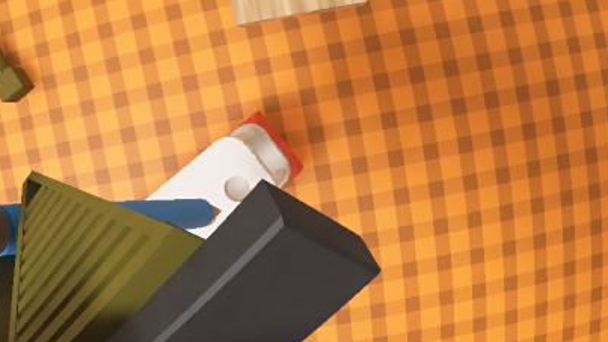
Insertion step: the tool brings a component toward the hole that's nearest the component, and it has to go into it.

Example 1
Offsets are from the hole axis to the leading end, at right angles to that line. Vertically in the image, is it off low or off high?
High
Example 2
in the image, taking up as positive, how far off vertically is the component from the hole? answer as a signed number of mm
+1.1 mm
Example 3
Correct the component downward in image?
Yes
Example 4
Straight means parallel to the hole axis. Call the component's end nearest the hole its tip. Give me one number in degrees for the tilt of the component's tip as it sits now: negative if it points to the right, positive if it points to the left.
-8°
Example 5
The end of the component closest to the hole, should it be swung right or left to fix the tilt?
It should be swung left.
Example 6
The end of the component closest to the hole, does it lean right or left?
It leans right.
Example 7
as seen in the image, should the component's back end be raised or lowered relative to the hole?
it should be lowered.
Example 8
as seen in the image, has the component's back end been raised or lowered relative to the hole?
it's been raised.
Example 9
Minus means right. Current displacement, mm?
-2.5 mm
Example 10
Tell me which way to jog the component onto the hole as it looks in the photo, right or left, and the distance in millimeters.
Left, 2.5 millimeters
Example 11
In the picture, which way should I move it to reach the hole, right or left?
left
